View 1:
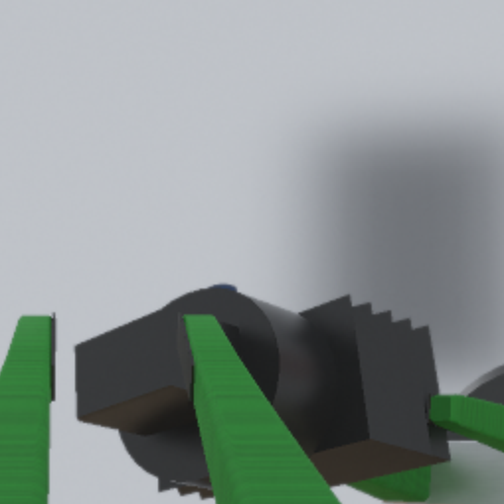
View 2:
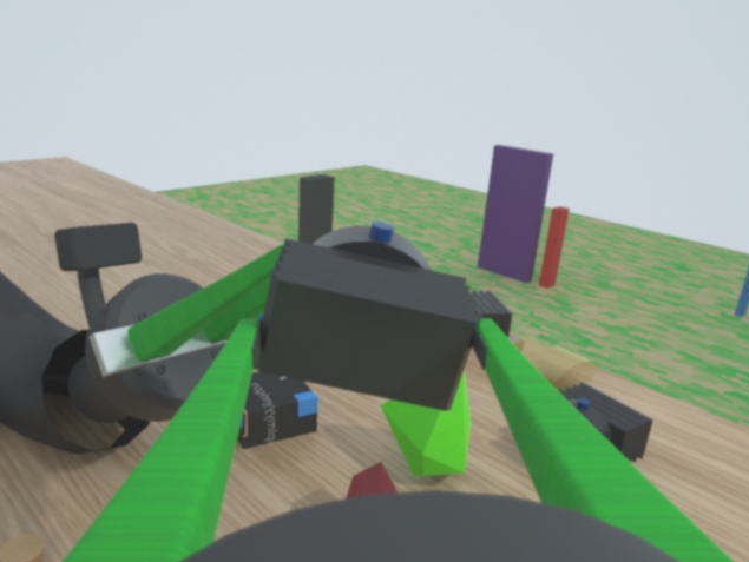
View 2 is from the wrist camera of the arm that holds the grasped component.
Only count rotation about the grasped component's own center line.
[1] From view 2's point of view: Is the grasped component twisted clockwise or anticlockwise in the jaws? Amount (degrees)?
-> Clockwise, 12°
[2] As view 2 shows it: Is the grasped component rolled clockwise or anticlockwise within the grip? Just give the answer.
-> Clockwise
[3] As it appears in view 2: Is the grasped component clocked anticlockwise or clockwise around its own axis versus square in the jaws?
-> Clockwise
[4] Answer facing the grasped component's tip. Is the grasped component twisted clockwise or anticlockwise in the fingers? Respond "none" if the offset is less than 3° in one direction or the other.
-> Anticlockwise
